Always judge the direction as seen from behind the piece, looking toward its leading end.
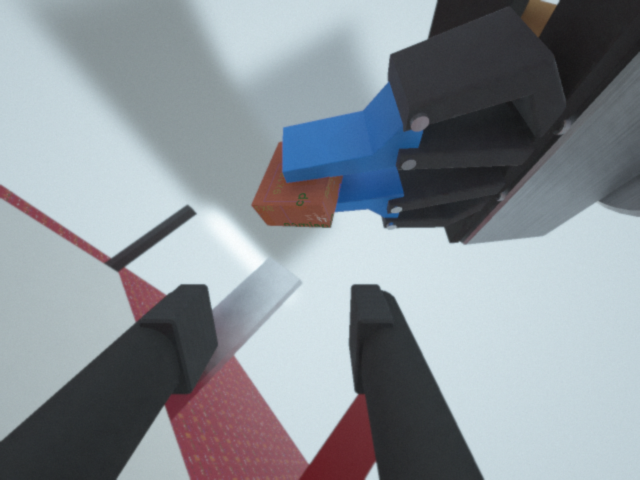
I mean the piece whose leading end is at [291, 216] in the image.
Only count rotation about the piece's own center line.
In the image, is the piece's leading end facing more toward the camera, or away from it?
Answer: Toward
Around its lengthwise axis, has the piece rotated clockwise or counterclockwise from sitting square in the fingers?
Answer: Clockwise
